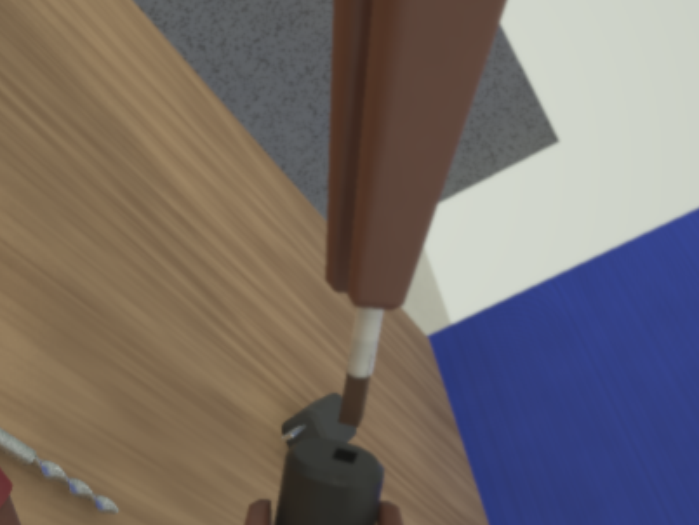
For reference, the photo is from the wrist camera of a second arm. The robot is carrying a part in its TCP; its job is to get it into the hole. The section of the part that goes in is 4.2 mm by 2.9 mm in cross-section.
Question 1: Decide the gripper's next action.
It's lined up and straight, so slide it straight in.
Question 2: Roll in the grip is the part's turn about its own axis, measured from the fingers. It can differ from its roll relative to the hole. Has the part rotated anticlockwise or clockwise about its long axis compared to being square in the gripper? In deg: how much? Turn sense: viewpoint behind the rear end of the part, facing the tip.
Clockwise, 31 degrees
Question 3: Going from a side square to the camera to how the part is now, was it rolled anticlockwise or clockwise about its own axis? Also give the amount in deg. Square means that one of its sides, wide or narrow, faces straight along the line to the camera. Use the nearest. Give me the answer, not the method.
Clockwise, 6 degrees
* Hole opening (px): (345, 455)
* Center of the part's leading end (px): (350, 420)
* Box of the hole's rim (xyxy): [330, 447, 358, 464]
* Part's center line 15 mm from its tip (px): (369, 313)
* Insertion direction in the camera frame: [-0.17, 0.98, 0.06]
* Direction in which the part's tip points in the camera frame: [-0.16, 0.98, 0.06]
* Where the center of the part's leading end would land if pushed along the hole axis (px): (344, 455)
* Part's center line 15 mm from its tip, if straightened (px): (369, 313)
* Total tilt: 0 degrees
